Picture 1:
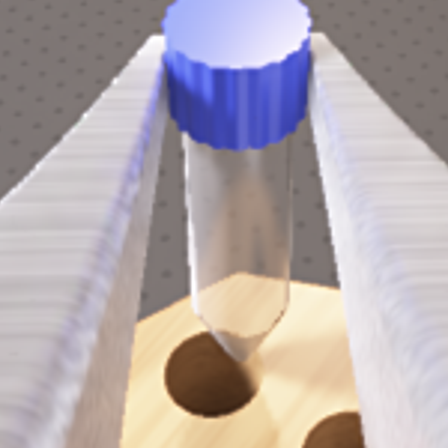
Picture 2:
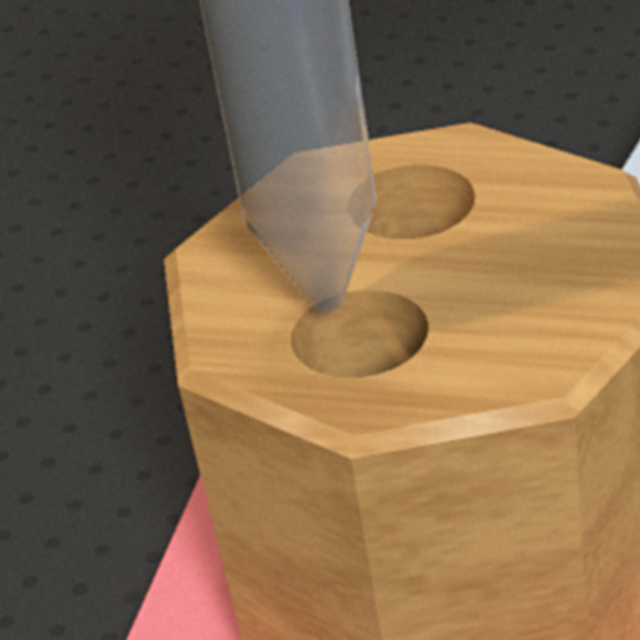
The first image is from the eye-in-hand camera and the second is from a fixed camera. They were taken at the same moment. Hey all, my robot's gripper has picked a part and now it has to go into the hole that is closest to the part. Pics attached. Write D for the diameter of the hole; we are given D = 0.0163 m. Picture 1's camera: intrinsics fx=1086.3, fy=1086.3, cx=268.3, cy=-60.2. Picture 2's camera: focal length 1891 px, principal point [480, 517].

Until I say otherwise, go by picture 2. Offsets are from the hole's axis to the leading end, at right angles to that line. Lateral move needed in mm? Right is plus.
3.3 mm

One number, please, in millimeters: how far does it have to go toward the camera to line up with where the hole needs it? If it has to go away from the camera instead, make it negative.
+3.8 mm
